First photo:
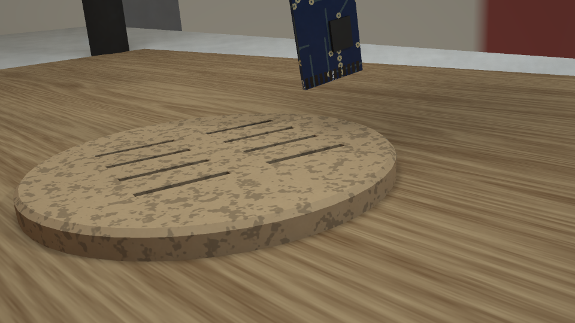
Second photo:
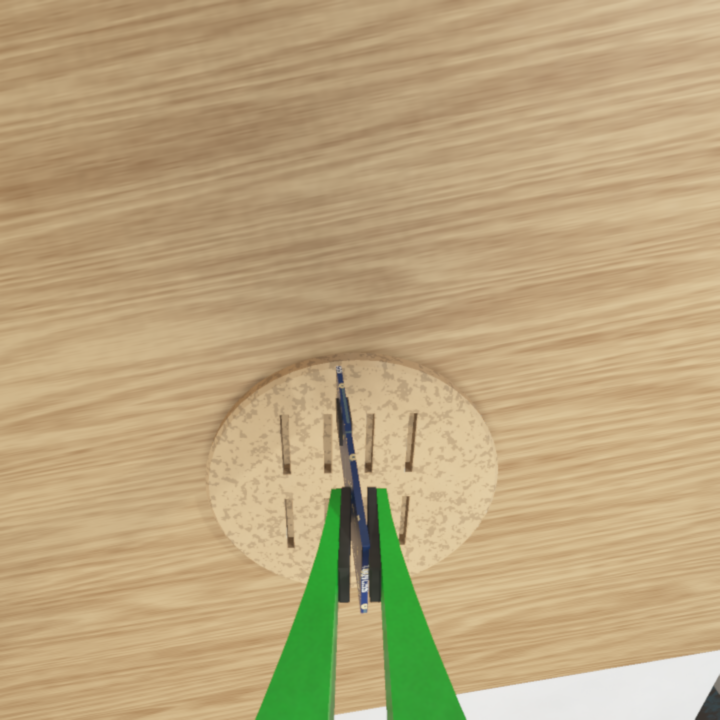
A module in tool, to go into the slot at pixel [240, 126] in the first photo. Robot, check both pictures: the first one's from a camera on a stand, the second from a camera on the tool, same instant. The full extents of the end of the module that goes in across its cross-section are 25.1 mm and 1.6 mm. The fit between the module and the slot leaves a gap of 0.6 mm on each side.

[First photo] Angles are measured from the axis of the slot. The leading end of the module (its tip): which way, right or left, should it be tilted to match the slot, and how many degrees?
Left, 5°
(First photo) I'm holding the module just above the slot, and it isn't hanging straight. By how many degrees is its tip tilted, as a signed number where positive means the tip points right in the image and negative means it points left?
5°
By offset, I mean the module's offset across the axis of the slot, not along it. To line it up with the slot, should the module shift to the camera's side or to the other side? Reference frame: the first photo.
the other side
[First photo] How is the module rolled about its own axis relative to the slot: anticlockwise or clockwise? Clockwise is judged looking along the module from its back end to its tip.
anticlockwise
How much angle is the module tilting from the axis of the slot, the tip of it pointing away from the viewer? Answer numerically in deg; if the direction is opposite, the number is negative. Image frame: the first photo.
7
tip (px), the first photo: [333, 79]
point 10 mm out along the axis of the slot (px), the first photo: [237, 99]
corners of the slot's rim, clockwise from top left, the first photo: [205, 132], [270, 119], [274, 120], [208, 134]
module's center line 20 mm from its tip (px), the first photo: [326, 22]
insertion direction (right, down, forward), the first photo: [0.07, 0.95, 0.30]
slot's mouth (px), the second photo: [285, 445]
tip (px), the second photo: [339, 398]
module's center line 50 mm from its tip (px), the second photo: [359, 540]
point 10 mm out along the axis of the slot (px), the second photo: [283, 464]
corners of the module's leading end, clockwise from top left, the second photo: [335, 365], [341, 365], [342, 428], [337, 429]
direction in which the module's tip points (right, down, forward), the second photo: [-0.12, -0.57, 0.81]
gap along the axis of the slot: 14.7 mm
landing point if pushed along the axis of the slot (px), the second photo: [338, 375]
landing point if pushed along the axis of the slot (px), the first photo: [335, 120]
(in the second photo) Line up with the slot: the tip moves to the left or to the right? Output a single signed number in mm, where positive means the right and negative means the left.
-16.8
